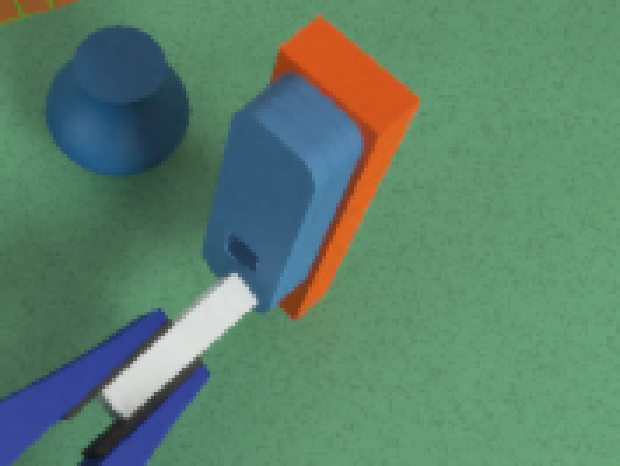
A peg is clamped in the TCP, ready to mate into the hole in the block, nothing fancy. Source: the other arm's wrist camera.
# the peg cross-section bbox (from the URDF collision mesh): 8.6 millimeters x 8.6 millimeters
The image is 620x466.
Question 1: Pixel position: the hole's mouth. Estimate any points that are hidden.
(240, 253)

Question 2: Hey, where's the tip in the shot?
(240, 288)

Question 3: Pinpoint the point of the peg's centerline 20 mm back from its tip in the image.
(179, 342)

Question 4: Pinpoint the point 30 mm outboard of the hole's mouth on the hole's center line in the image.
(144, 336)

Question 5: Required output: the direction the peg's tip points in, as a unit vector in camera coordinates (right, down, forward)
[0.73, -0.63, 0.26]

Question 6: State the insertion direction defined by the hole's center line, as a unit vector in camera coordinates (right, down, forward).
[0.73, -0.63, 0.26]

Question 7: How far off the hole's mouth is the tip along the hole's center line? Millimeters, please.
1.4 mm

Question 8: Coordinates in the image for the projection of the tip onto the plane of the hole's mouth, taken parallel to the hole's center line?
(244, 285)

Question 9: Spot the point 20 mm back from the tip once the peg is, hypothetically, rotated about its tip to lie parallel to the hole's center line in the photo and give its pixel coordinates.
(179, 342)

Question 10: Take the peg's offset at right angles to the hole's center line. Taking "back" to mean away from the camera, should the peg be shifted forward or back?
forward

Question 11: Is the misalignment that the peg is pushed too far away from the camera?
Yes

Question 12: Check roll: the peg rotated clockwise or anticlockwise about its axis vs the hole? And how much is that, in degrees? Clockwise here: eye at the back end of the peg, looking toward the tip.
Unclear from this view: probably between 32° clockwise and 13° anticlockwise. A closer look or another angle would help.

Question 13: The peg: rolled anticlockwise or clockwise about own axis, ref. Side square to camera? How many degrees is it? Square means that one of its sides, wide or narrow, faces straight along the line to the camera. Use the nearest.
Hard to tell from this view: probably between 40° clockwise and 5° anticlockwise. A closer look or another angle would help.

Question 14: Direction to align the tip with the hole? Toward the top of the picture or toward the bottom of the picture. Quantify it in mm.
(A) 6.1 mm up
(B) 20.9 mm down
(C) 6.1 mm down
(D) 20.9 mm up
A

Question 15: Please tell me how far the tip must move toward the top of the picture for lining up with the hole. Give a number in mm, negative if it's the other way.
6.1
